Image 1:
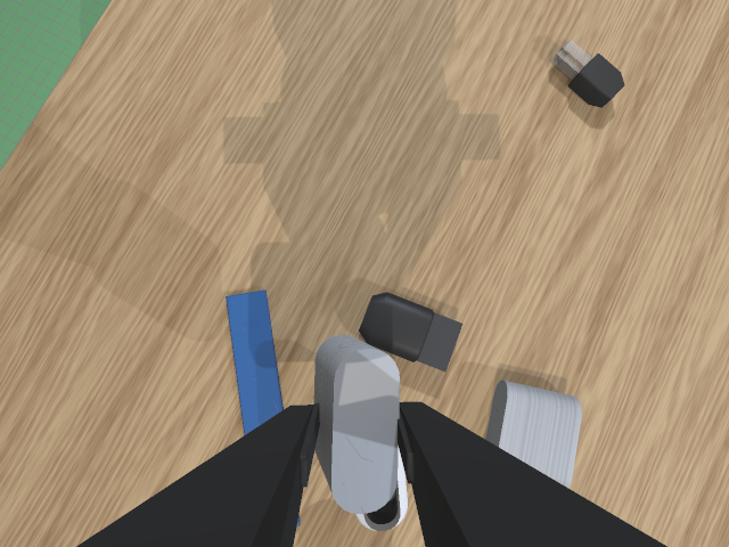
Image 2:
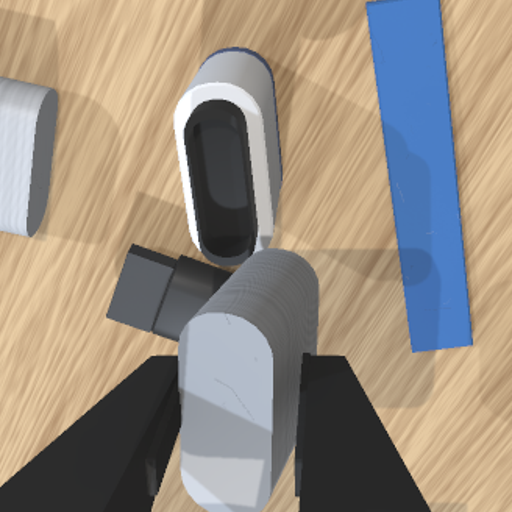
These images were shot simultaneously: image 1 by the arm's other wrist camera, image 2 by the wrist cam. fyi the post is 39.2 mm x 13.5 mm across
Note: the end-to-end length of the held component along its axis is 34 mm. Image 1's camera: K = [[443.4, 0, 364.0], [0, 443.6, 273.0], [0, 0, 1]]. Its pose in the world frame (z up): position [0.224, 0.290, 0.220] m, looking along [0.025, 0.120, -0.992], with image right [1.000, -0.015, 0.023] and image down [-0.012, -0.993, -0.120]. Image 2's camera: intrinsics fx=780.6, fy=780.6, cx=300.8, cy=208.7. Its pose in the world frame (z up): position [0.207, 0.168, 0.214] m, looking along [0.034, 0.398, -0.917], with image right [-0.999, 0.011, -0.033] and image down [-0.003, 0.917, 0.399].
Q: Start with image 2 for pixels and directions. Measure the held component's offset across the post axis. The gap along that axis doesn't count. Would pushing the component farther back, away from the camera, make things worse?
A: Yes

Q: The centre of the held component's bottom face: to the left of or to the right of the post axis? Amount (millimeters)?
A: right, 19.7 mm

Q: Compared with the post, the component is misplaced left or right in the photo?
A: Right

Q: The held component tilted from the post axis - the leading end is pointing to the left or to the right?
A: right

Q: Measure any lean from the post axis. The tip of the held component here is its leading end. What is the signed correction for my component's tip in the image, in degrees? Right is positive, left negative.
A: -14°

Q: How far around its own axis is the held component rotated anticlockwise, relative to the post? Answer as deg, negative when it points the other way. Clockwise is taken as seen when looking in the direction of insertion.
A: -5

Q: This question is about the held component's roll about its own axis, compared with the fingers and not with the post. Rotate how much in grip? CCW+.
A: +3°

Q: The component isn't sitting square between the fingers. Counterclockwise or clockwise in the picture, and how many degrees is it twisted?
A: Clockwise, 3°

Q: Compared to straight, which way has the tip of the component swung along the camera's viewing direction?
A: Away from the camera
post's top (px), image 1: [379, 475]
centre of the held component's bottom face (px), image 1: [340, 398]
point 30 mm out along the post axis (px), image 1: [384, 507]
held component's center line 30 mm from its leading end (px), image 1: [362, 425]
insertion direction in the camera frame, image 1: [-0.02, 0.12, 0.99]
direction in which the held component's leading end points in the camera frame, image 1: [-0.26, 0.02, 0.97]
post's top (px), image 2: [220, 191]
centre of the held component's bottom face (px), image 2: [278, 338]
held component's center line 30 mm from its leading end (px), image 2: [232, 407]
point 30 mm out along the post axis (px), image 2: [200, 248]
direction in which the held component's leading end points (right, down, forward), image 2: [0.26, -0.29, 0.92]
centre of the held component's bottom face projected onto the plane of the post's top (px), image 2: [281, 304]
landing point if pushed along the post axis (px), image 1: [341, 392]

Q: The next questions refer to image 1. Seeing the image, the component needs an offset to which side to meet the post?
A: The right
